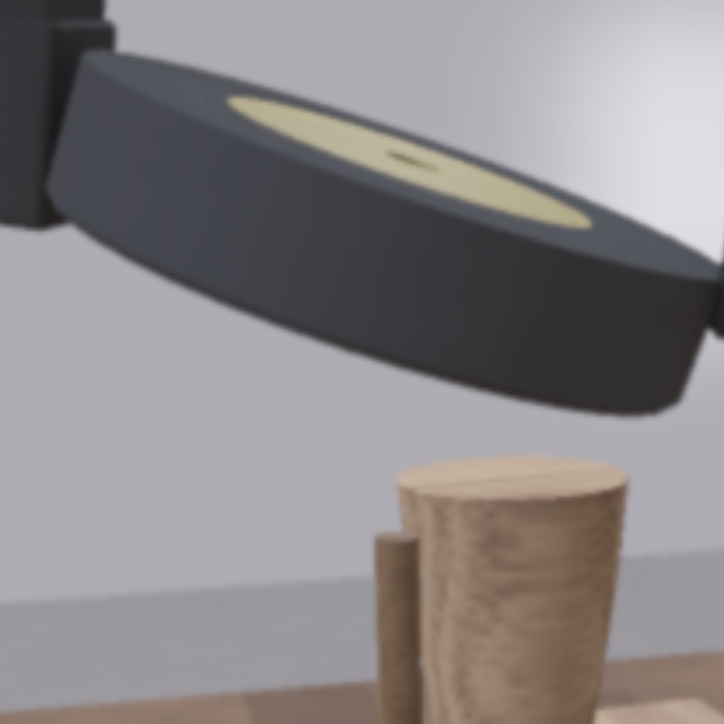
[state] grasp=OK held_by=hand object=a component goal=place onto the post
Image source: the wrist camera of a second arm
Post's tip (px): (396, 535)
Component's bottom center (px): (366, 297)
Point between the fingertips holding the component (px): (387, 274)
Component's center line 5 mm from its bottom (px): (388, 230)
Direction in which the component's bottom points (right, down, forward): [-0.31, 0.90, 0.31]
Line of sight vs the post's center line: 78°
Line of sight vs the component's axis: 81°
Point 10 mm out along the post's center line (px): (393, 404)
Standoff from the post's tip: 19 mm
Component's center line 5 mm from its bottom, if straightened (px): (364, 226)
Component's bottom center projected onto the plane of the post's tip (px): (373, 552)
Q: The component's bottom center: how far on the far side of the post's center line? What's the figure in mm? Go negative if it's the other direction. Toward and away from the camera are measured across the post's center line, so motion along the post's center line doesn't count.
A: -6
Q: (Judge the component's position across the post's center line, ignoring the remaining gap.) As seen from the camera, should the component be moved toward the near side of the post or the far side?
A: far
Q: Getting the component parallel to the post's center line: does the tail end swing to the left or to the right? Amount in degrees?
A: 20° left
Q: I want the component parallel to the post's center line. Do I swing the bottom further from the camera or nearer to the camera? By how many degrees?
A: 3° nearer
